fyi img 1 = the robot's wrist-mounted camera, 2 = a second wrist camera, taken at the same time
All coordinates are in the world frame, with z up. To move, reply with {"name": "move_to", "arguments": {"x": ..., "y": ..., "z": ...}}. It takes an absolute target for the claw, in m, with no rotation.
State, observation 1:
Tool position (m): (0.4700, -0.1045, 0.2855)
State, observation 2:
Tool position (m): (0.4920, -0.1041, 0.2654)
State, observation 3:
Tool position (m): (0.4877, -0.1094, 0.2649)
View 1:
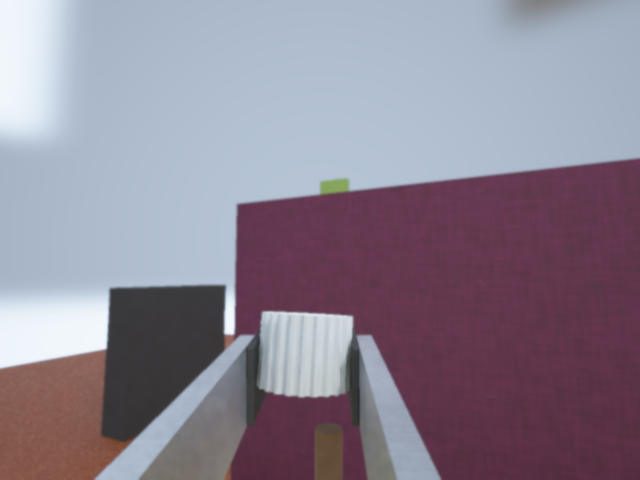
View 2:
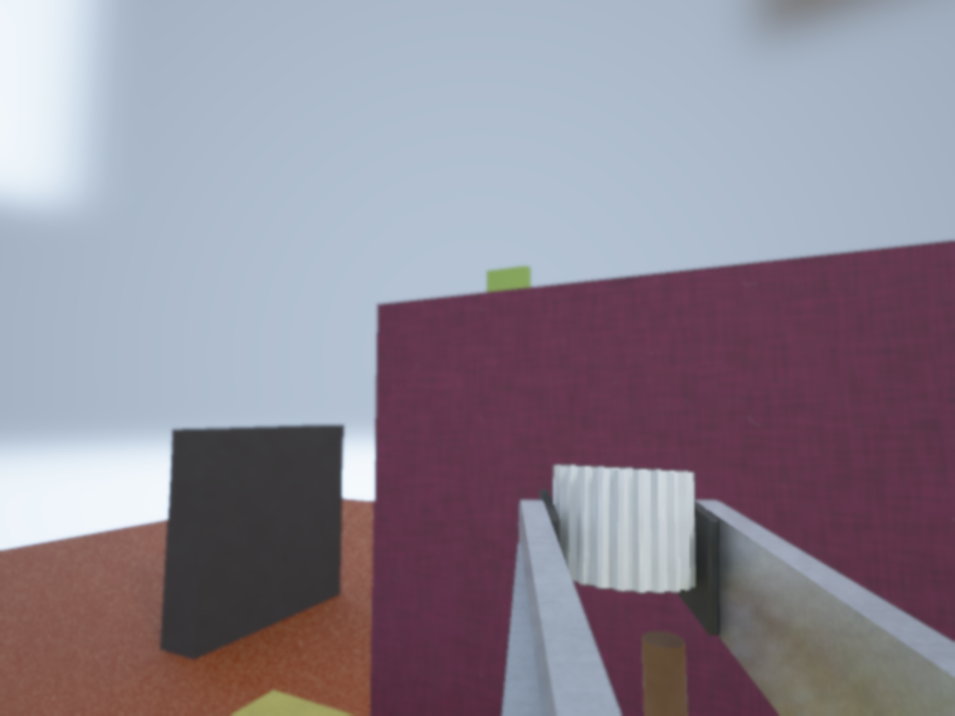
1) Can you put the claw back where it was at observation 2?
{"name": "move_to", "arguments": {"x": 0.4920, "y": -0.1041, "z": 0.2654}}
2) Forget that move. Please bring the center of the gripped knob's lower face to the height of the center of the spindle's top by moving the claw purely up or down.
{"name": "move_to", "arguments": {"x": 0.4877, "y": -0.1094, "z": 0.2529}}
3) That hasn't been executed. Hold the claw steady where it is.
{"name": "move_to", "arguments": {"x": 0.4877, "y": -0.1094, "z": 0.2649}}
